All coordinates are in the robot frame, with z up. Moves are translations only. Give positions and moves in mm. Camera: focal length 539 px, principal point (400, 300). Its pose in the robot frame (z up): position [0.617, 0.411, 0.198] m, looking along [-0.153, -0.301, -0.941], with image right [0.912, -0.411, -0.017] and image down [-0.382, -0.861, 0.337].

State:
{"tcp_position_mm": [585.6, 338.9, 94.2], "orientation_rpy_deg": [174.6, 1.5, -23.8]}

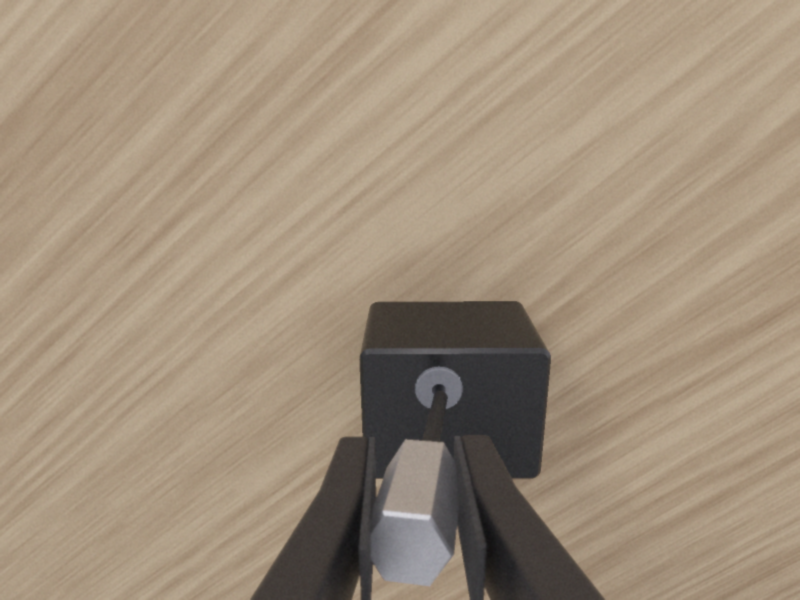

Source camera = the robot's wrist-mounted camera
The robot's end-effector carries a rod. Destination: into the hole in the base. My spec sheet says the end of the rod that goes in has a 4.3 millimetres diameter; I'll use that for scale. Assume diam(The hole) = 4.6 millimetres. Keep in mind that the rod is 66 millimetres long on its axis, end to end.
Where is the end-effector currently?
[585.6, 338.9, 94.2]

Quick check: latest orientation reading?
[174.6, 1.5, -23.8]

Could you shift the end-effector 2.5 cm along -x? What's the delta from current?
[-25.0, 0.0, 0.0]
